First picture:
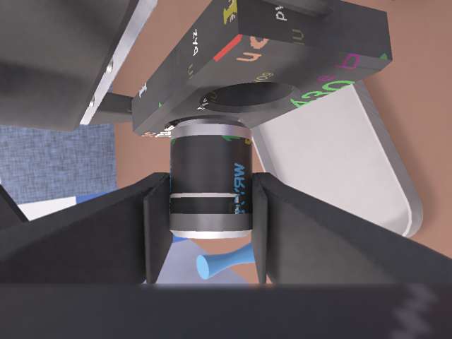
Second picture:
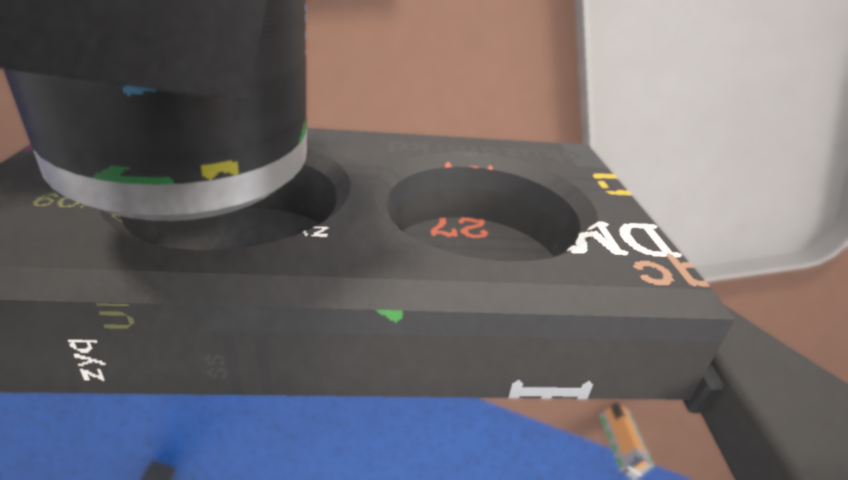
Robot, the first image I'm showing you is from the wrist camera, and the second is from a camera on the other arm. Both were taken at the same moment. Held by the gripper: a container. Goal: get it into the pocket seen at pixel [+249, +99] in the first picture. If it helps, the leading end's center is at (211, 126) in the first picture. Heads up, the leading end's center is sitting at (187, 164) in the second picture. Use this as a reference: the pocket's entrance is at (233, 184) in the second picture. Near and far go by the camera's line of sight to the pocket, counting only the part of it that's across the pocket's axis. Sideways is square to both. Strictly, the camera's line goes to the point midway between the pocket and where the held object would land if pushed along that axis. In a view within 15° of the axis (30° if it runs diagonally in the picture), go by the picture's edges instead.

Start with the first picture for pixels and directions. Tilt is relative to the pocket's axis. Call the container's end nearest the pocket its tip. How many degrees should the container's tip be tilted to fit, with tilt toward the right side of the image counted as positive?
-4°
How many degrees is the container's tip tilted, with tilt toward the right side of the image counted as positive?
4°
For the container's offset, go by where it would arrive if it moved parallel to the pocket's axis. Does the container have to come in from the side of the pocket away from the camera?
No
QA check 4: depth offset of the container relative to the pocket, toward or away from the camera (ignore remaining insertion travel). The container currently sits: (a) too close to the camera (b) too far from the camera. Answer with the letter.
a
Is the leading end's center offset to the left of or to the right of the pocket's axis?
left
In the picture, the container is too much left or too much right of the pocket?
Too much left
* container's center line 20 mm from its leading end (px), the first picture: (211, 189)
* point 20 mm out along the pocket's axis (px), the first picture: (254, 158)
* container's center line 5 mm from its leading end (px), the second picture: (180, 122)
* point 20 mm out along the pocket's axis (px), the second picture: (213, 39)
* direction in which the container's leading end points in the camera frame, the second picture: [-0.13, 0.80, 0.59]
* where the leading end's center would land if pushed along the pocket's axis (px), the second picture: (201, 240)
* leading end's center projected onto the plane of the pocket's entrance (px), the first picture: (209, 96)
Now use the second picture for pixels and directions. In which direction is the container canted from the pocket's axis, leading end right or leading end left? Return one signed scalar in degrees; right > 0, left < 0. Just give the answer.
-1
